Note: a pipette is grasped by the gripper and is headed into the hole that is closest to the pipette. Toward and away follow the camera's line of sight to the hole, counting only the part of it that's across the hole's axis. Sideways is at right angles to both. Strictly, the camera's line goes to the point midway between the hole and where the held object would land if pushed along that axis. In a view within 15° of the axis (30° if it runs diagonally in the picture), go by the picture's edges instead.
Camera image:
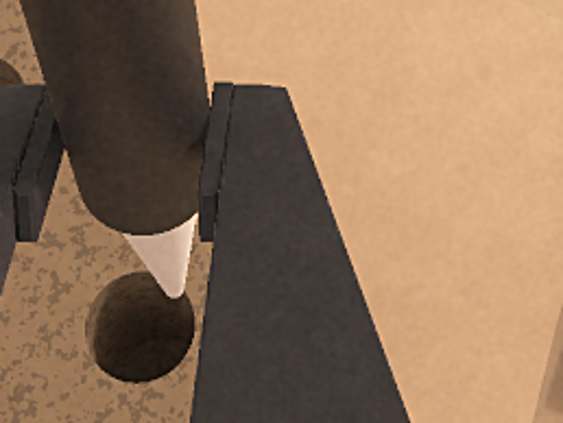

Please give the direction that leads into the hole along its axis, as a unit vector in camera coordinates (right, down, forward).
[0.00, 0.54, 0.84]

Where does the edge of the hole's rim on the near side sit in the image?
(157, 379)

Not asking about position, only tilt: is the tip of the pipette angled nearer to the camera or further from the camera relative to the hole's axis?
nearer

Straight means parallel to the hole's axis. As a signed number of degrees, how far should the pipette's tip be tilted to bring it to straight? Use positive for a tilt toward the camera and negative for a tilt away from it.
-4°

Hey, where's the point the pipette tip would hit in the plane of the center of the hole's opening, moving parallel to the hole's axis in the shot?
(184, 323)

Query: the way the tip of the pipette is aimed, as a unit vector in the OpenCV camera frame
[0.00, 0.60, 0.80]

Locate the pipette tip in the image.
(174, 288)

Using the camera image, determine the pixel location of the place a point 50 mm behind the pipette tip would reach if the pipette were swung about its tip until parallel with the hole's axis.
(114, 81)

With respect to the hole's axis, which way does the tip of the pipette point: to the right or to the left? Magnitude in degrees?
left, 1°

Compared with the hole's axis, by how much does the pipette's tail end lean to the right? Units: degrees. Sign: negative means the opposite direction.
+1
